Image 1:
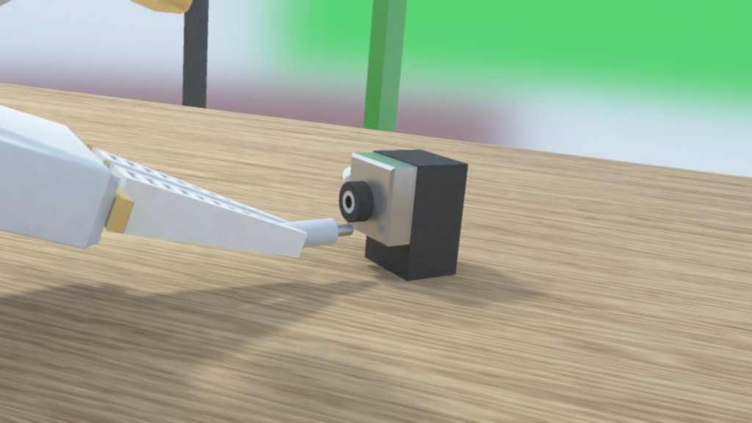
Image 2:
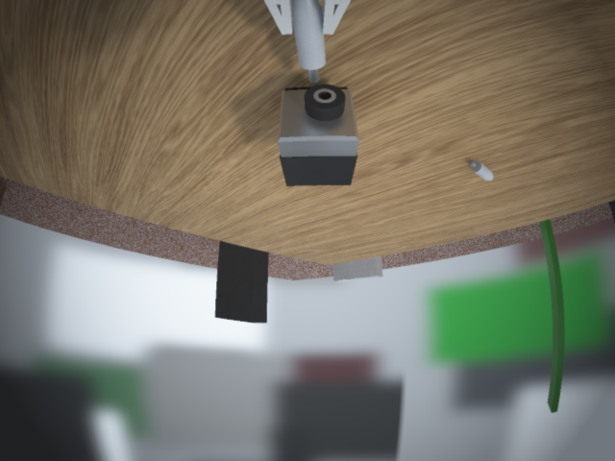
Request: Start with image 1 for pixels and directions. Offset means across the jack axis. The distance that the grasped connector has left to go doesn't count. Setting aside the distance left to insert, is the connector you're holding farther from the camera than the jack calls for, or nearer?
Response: Nearer

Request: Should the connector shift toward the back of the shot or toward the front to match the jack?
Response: Toward the back

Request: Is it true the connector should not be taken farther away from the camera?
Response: No

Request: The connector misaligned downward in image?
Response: Yes

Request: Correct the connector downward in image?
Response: No

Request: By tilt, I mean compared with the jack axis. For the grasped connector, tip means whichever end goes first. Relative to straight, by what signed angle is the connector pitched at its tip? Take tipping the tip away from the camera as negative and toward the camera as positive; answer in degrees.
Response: -3°
